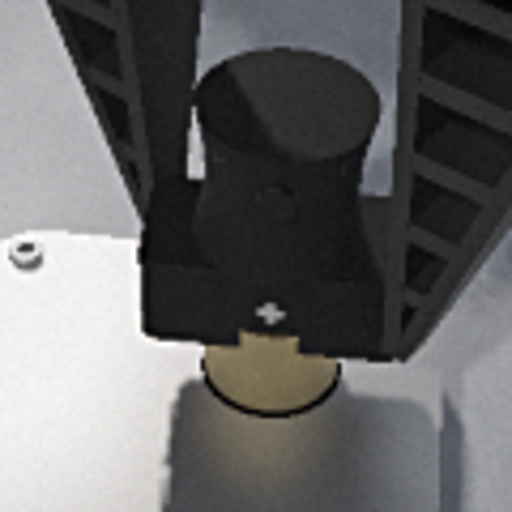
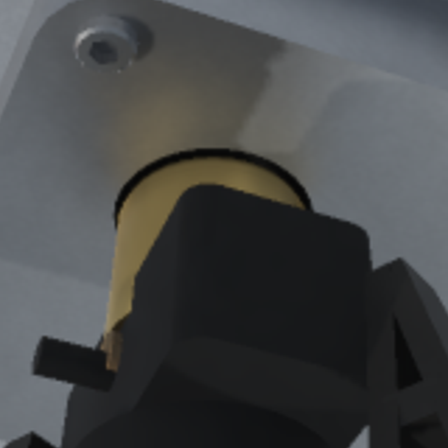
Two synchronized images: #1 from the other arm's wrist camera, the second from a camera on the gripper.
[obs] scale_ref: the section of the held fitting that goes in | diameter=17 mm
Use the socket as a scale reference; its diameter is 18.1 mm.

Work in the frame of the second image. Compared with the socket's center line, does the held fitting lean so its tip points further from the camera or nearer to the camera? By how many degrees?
0.0°
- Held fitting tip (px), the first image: x=271, y=364
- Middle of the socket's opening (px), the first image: x=271, y=365
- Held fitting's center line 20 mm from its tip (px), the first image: x=278, y=247
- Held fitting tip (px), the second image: x=213, y=220
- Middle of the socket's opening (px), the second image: x=213, y=219
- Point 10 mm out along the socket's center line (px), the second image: x=210, y=319
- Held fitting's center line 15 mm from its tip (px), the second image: x=208, y=379
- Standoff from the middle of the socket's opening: 0.0 cm
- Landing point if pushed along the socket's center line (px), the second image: x=213, y=219
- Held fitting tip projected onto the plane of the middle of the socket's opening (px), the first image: x=270, y=365
